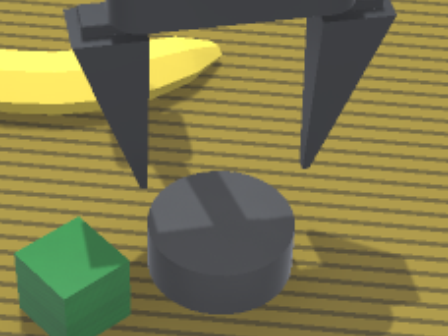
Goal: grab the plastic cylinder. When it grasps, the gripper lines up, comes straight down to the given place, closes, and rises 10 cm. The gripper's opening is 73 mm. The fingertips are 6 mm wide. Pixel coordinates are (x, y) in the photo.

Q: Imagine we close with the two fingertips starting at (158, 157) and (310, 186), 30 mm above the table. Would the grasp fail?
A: Yes
